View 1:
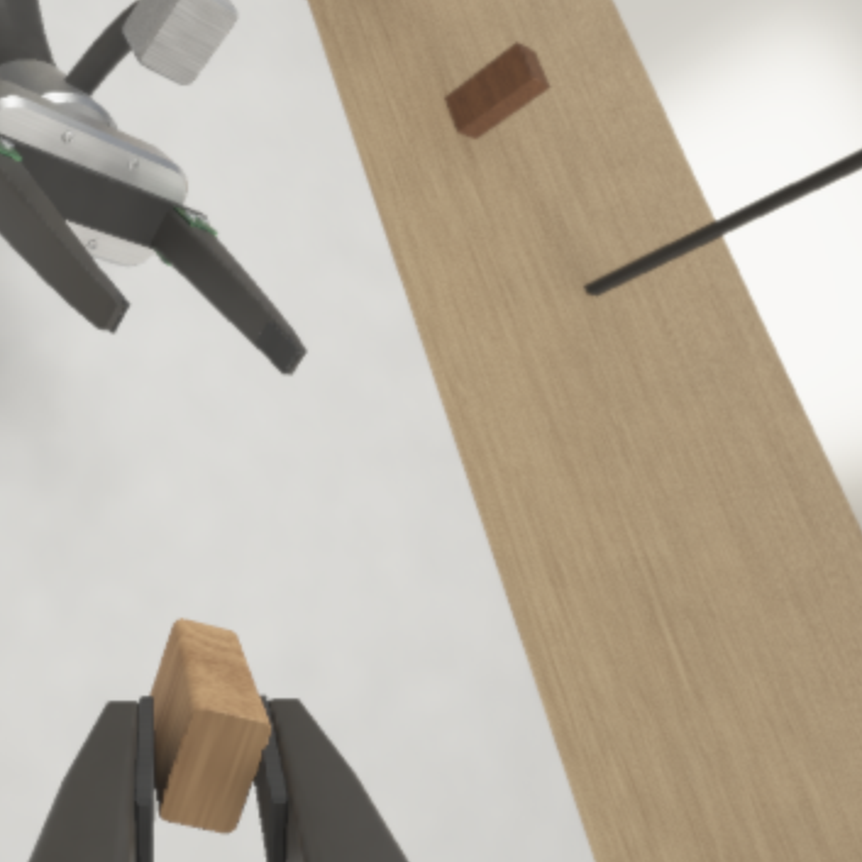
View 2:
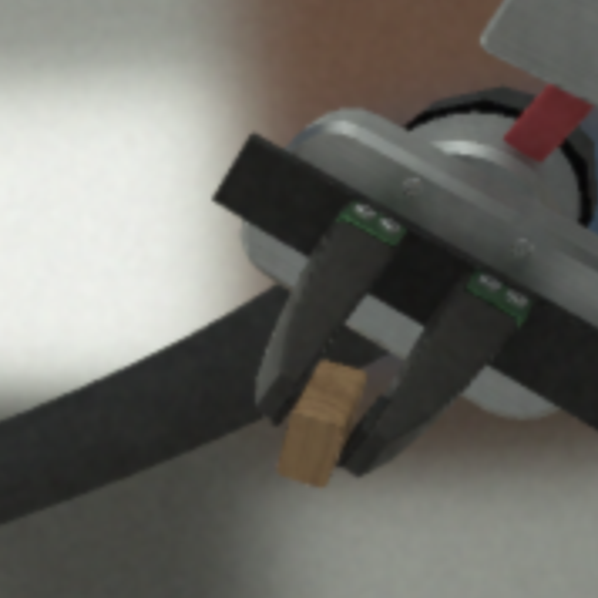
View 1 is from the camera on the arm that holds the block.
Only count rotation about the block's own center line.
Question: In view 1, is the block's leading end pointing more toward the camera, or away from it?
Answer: Away
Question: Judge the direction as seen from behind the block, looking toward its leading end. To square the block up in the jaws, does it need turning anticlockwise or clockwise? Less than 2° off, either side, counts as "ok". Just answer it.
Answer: Anticlockwise
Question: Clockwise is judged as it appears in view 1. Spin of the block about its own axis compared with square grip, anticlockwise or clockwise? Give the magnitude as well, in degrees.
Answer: Clockwise, 17.7°
